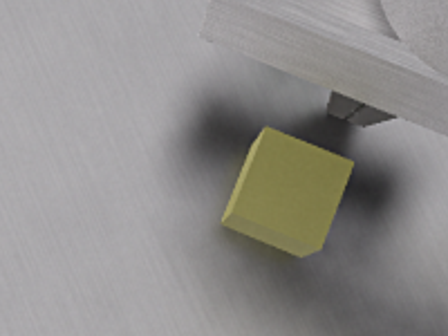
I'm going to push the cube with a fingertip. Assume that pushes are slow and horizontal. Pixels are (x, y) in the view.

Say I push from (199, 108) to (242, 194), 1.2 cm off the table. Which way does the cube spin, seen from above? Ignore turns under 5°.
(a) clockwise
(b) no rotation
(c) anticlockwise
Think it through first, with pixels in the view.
In the view, it goes mostly down.
The center of mass is at (284, 194).
The push's line passes left of the center of mass.
Pushing down, left of the center of mass, turns it counterclockwise.
Answer: c
